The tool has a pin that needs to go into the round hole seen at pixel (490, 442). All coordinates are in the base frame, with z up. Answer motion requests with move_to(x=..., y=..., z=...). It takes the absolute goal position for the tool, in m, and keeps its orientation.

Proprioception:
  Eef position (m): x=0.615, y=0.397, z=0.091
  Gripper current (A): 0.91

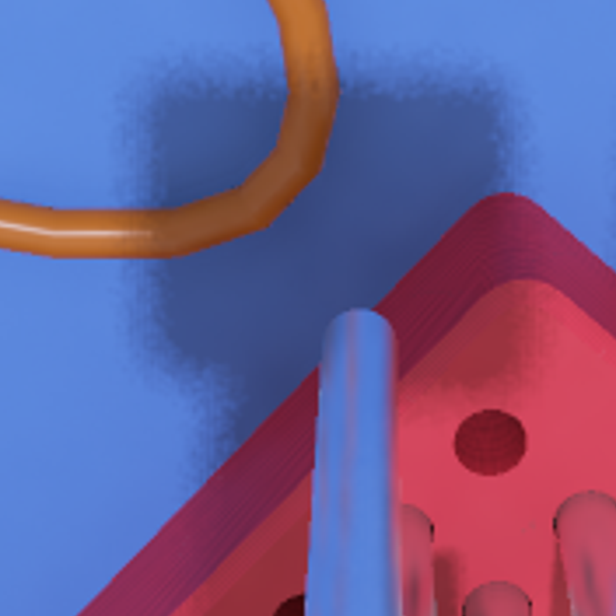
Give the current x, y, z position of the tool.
x=0.615, y=0.397, z=0.091
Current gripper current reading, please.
0.91 A
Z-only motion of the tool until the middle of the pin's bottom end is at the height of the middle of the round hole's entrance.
move_to(x=0.615, y=0.397, z=0.083)
